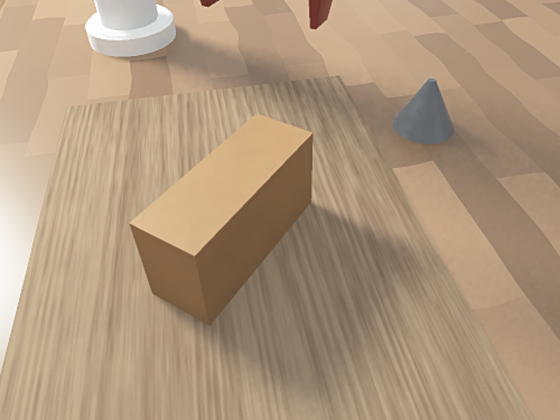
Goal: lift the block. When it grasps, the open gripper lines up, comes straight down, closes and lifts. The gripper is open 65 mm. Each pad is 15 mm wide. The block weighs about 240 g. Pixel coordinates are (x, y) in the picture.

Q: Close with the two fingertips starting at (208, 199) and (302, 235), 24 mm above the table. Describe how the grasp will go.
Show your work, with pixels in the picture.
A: Way in: clear.
The fingers overlap it by 34 mm from their tips.
Width at the pads: 41 mm
Once gripped, the pads press on it head-on.
Weight: about 240 g
Center of mass: (235, 210), 5 mm horizontally from the middle of where it's gripped
The pads can hold that.
Answer: It's held firmly, and lifts cleanly.
